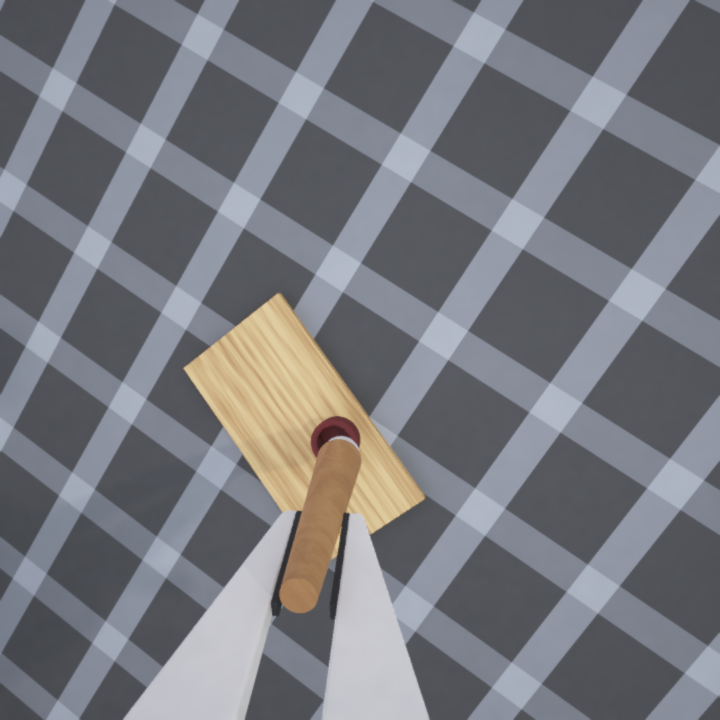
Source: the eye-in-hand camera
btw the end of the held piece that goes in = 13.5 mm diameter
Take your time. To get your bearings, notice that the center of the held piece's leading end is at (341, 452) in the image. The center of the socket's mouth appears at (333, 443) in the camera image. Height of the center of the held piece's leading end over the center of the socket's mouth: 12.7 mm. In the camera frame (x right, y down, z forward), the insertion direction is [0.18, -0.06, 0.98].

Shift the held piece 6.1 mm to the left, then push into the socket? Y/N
No. Swing the held piece's back end 6° to the left and 7° toward the top of the picture, pivoting on its tip. Then make that move, and push it straight in.
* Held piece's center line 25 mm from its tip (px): (333, 480)
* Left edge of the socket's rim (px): (316, 442)
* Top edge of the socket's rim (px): (333, 426)
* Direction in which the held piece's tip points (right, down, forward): [0.08, -0.18, 0.98]
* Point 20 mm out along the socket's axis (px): (321, 455)
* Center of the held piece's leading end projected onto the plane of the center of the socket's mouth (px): (348, 445)
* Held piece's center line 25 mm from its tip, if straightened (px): (325, 471)
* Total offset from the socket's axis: 6.1 mm
